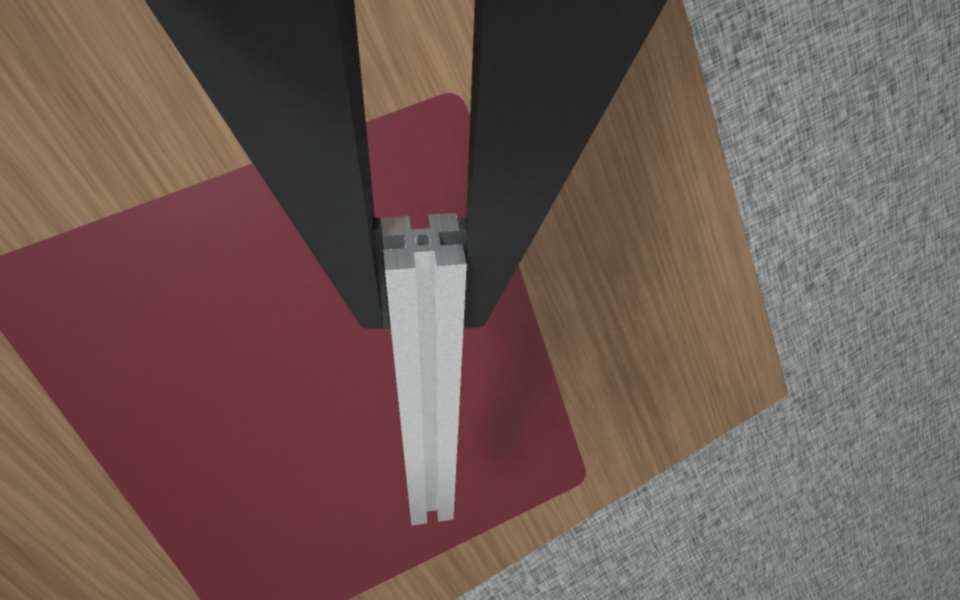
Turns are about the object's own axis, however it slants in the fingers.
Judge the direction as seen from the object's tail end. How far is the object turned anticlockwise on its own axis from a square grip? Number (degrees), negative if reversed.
6
